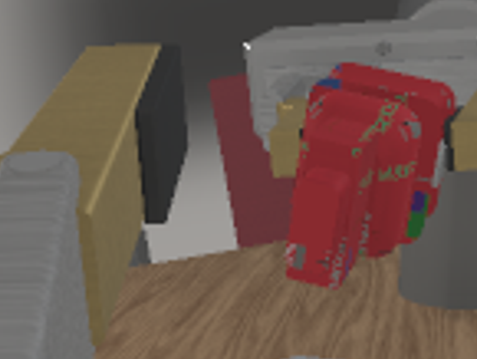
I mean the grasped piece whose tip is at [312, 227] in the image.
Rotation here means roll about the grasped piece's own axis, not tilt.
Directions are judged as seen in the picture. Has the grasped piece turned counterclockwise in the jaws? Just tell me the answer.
no
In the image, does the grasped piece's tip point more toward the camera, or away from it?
toward
